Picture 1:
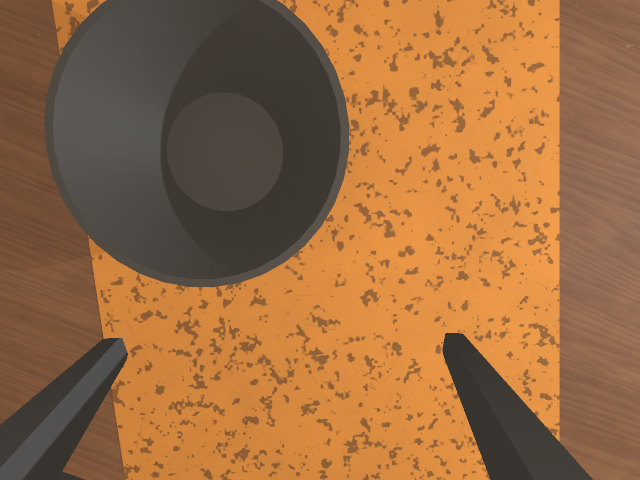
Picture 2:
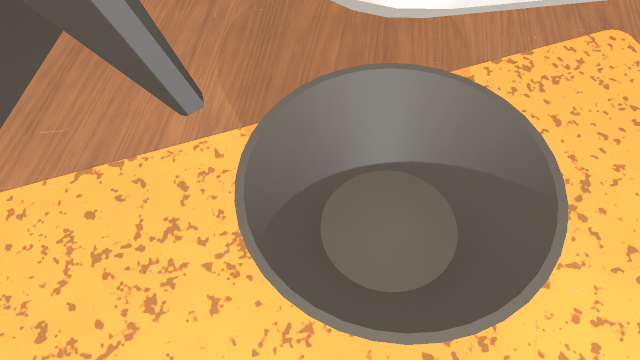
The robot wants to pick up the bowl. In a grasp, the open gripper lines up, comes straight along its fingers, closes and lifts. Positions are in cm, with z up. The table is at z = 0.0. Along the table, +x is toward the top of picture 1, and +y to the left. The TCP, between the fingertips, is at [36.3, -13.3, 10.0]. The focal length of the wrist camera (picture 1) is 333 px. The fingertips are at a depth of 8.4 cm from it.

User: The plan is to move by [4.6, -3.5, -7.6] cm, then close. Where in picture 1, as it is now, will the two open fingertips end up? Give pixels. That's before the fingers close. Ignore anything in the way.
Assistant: [291, 180] and [464, 177]

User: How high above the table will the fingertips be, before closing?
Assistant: 2.5 cm

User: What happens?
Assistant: It swings in the fingers, since they grip too far from its center of mass.
